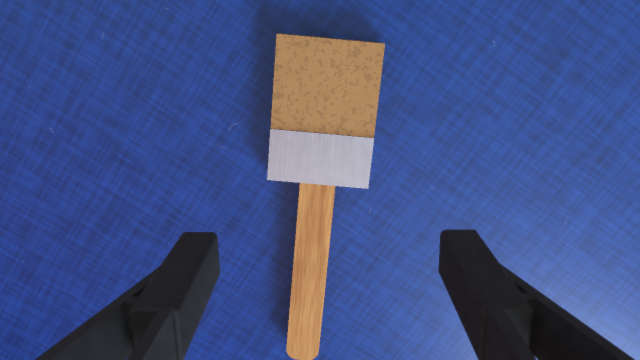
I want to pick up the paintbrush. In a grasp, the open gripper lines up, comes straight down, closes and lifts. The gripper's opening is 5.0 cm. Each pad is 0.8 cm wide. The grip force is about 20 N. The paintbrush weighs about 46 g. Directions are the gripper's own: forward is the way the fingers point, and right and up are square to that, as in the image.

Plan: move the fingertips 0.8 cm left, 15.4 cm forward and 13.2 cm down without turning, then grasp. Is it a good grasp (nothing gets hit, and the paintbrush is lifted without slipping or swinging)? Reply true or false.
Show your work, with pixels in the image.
Open fingertips: [272, 356] and [360, 356]
Their height above the table: 0.5 cm
Way in: clear.
The fingers overlap it by 0.7 cm from their tips.
They meet a corner or a slope.
That's too steep for friction to hold.
Answer: false
